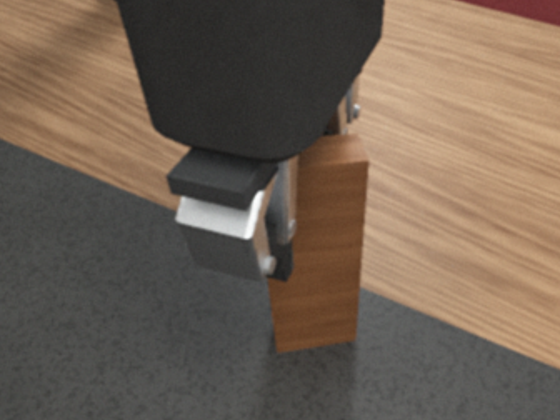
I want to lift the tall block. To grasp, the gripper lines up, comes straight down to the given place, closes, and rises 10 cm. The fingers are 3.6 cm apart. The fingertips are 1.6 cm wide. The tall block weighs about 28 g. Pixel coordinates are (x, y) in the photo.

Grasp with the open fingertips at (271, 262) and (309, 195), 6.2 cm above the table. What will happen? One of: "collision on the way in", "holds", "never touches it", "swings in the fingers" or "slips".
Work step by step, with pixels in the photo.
Way in: clear.
The fingers overlap it by 3.0 cm from their tips.
Width at the pads: 2.3 cm
Once gripped, the pads press on it head-on.
Weight: about 28 g
Center of mass: (311, 259), 0.8 cm horizontally from the middle of where it's gripped
The pads can hold that.
Answer: holds
